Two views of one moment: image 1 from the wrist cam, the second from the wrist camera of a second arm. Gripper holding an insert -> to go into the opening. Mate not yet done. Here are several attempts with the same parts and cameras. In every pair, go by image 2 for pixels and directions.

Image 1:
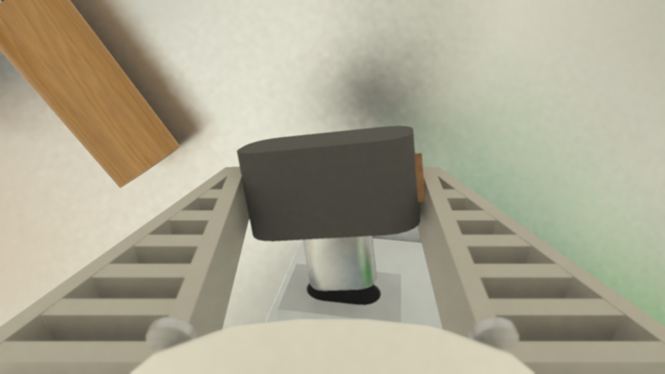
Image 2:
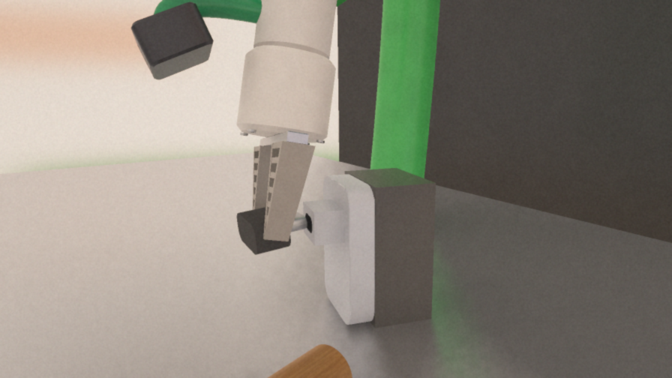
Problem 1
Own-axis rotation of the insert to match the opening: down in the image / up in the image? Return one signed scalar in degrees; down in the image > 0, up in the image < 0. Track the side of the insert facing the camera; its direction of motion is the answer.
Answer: -1
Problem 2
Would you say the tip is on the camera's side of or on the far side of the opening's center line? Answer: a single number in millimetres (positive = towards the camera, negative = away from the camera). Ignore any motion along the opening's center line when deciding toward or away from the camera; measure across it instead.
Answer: 0.6
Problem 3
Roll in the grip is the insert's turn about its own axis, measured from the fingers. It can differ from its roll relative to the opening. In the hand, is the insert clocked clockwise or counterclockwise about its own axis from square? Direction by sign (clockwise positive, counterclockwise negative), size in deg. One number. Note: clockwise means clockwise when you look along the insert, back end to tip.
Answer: 9
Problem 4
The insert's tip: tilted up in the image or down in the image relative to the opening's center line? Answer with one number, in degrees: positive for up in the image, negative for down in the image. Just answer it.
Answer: 7
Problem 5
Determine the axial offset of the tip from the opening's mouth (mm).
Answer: 4.1 mm

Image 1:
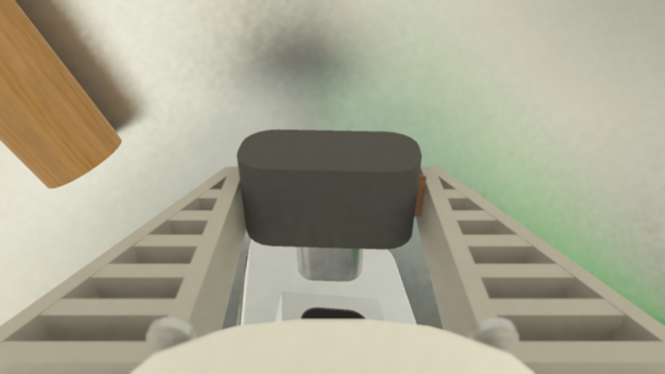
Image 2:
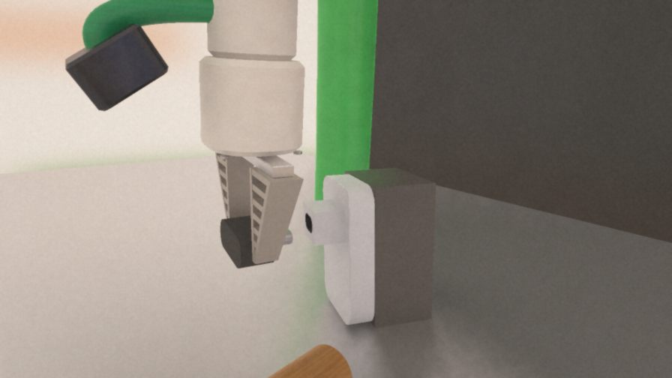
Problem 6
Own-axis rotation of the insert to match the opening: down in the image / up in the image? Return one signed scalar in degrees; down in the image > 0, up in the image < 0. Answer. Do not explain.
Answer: -8
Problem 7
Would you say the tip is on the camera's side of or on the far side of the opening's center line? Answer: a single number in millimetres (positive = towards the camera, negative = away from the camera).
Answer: 2.6
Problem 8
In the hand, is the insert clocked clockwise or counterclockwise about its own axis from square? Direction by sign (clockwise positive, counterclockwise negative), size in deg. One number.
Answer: 3
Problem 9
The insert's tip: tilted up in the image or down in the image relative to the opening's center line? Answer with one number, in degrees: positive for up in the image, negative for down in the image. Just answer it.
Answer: 2
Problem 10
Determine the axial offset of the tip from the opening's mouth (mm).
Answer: 14.5 mm

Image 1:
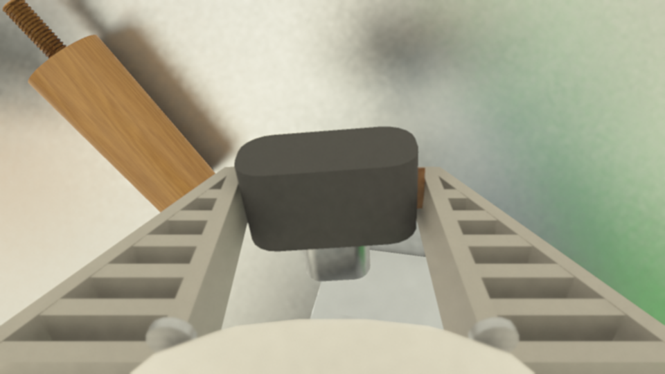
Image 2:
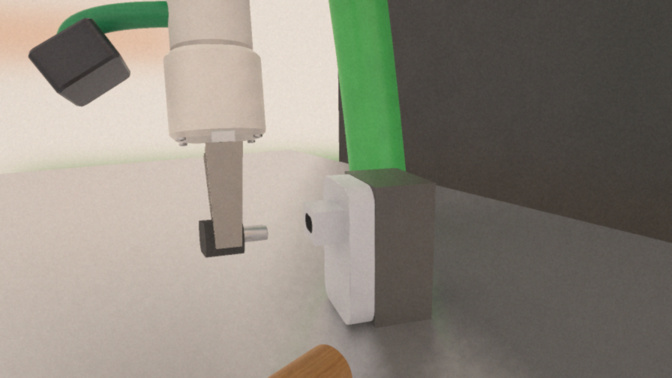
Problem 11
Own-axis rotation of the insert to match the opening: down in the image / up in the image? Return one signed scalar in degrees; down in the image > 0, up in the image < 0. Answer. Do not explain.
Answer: 11
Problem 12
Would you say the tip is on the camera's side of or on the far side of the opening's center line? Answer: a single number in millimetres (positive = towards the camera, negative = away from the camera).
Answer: 8.6
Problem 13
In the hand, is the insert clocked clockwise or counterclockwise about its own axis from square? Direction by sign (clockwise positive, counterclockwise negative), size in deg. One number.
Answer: 0
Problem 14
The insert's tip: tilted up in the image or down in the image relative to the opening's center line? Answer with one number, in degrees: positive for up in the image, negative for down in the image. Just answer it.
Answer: 0
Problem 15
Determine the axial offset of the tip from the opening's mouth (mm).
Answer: 28.9 mm

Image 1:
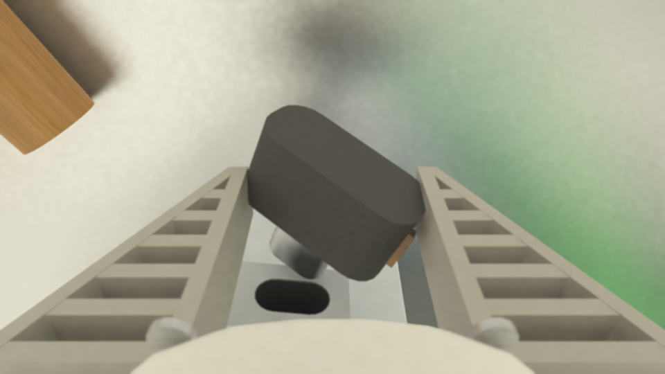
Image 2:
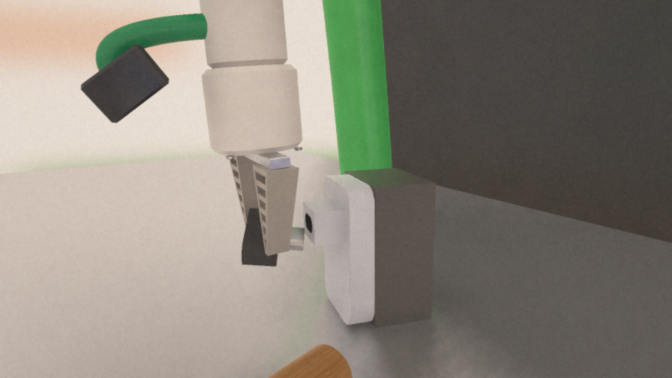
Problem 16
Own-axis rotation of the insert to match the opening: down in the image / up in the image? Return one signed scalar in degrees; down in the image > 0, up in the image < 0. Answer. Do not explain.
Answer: -28
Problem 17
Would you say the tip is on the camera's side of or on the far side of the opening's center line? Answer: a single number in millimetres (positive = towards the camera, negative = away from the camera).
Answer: -3.0
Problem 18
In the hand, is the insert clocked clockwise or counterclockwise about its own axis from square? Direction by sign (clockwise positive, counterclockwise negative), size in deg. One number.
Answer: 30
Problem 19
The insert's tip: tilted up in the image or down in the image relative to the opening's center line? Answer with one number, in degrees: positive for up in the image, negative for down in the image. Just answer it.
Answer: -10
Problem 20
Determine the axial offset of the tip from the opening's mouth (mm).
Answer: 3.4 mm

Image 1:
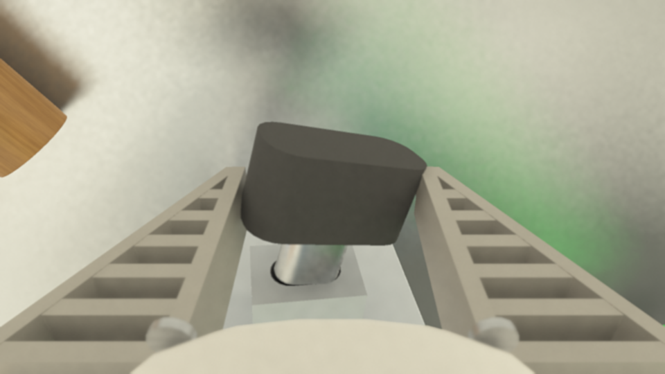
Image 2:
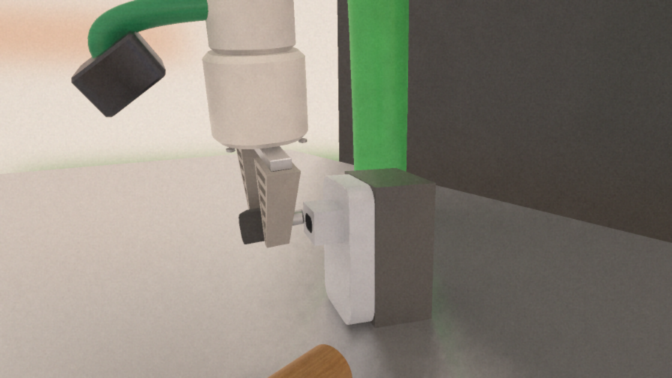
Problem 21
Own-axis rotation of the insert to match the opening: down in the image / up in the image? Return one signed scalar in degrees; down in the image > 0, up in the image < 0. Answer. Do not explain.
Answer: 10
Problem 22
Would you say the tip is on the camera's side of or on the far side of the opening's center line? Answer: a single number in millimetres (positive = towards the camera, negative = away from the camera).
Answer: 2.2
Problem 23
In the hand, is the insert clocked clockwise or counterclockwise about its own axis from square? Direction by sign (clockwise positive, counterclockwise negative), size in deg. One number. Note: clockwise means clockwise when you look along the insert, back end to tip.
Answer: -23
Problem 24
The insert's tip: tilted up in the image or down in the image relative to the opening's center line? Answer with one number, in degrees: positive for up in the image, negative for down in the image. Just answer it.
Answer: 5
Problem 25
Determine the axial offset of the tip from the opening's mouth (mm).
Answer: 3.7 mm
